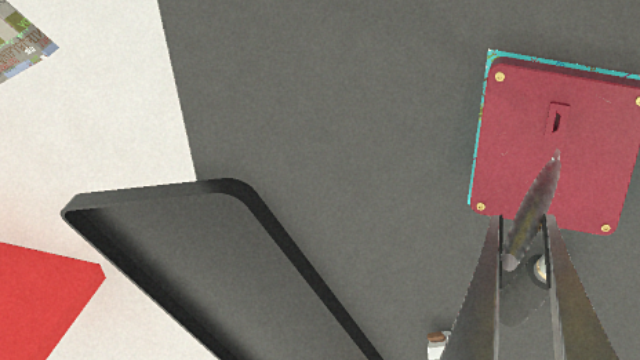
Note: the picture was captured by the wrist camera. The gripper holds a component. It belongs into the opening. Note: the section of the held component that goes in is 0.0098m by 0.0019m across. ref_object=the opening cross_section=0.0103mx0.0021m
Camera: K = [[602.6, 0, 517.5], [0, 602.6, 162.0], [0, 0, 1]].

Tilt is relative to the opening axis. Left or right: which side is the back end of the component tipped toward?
Left

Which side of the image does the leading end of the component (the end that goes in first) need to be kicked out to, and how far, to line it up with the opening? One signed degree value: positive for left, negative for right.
11°

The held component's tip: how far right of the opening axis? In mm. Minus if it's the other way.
1.0

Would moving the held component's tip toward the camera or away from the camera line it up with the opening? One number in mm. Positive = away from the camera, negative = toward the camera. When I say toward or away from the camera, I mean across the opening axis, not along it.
-4.1

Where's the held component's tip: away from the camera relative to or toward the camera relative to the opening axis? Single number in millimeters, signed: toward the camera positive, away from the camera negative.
-4.1

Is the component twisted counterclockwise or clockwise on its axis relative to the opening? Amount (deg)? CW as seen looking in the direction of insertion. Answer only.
4° counterclockwise

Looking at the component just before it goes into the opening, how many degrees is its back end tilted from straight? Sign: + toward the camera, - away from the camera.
+2°

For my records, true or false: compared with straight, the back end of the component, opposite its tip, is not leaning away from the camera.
True
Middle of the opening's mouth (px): (556, 123)
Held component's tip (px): (557, 158)
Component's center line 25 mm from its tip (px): (544, 187)
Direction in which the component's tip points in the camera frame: [0.26, -0.43, 0.87]
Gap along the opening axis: 25.7 mm
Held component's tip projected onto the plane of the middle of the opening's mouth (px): (558, 131)
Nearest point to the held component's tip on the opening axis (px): (555, 149)
